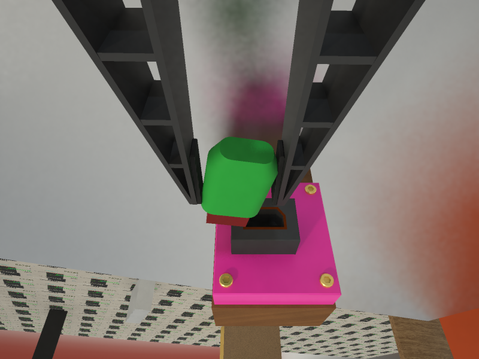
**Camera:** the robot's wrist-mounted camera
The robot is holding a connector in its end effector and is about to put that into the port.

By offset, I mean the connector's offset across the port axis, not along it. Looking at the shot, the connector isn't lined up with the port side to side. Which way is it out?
Left
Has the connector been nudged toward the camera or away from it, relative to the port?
Toward it
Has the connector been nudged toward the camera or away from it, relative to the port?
Toward it
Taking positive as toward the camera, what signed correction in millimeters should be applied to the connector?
-5 mm
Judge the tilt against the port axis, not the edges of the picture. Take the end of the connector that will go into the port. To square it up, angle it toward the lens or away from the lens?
Toward the lens
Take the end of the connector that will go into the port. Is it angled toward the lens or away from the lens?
Away from the lens
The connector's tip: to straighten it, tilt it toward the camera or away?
Toward, by 4°.
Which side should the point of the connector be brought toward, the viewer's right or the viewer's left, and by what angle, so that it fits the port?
The viewer's right, 10°
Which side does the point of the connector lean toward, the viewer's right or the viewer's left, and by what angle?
The viewer's left, 10°
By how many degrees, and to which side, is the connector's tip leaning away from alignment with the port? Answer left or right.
10 degrees, left
